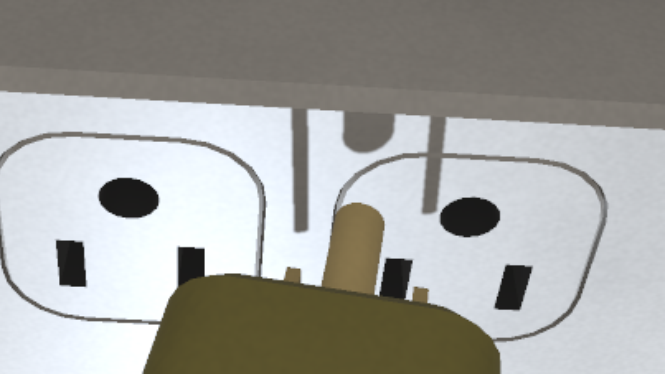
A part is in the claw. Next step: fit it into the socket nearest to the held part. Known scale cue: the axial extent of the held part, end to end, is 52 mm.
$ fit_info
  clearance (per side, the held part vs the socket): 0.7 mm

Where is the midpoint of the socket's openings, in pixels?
(461, 254)
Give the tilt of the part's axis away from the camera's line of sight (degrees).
48
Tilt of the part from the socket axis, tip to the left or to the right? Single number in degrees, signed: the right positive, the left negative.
9
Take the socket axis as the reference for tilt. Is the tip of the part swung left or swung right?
It's swung right.
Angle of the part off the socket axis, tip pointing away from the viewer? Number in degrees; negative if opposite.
6
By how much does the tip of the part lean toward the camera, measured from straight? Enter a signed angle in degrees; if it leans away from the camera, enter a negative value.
-6°
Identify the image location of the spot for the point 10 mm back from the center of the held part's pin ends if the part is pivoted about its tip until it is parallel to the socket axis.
(361, 354)
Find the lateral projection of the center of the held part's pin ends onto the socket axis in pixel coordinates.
(466, 293)
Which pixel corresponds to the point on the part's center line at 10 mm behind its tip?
(343, 346)
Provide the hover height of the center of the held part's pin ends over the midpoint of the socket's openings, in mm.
5
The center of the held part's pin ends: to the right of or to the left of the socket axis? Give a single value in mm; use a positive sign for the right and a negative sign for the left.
-10
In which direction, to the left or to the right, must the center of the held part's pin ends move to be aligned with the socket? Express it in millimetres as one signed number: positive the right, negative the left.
10
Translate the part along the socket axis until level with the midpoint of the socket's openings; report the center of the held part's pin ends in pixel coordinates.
(356, 222)
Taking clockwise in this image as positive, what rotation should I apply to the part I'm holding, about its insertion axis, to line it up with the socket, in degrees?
+4°
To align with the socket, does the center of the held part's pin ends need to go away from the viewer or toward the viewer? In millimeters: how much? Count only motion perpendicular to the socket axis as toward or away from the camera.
6 mm away
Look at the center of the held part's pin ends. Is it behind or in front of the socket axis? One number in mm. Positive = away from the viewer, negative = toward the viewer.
-6
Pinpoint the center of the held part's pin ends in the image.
(358, 260)
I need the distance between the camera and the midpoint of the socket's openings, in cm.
12.0 cm
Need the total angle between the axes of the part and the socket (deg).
11
